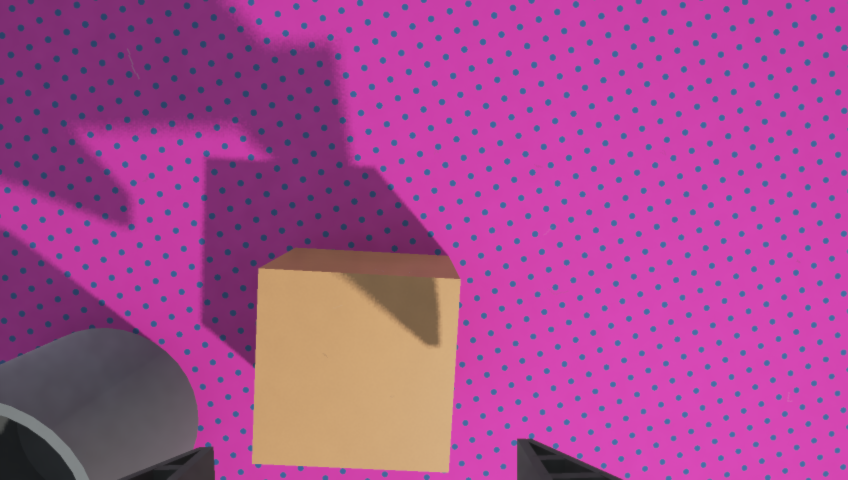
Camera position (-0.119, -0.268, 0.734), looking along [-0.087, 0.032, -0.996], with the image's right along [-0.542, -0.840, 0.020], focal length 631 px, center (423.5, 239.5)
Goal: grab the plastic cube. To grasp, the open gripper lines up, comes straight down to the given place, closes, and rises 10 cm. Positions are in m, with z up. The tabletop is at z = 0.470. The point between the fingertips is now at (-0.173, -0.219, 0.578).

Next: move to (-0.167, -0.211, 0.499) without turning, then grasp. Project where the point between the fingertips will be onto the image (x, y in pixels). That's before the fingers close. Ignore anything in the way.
(354, 370)

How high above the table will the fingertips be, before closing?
0.029 m

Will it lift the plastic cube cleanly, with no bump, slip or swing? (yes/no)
yes

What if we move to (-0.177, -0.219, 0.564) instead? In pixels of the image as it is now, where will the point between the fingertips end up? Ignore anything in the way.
(377, 452)

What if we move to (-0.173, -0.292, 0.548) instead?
(576, 291)

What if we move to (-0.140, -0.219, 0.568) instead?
(300, 346)

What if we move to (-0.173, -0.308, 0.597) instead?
(697, 289)
